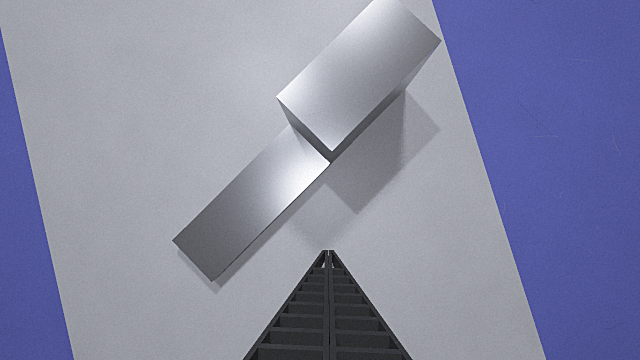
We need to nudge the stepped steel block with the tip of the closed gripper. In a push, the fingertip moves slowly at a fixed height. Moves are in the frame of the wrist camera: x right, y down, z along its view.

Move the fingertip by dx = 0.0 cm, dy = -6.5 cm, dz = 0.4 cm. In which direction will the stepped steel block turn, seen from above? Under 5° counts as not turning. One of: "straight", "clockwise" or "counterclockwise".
clockwise
